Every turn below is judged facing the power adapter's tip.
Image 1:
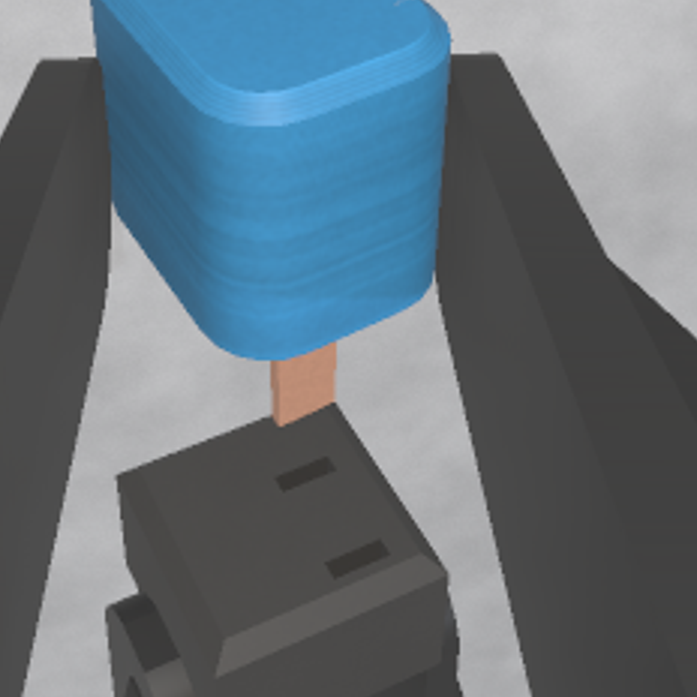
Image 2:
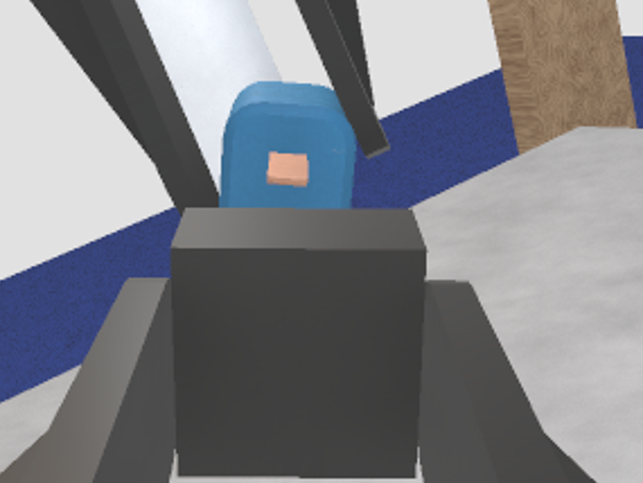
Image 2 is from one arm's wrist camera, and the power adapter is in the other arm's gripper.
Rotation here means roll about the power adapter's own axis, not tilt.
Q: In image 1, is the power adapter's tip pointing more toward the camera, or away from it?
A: away
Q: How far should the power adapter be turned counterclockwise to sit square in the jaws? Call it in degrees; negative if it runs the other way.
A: 29
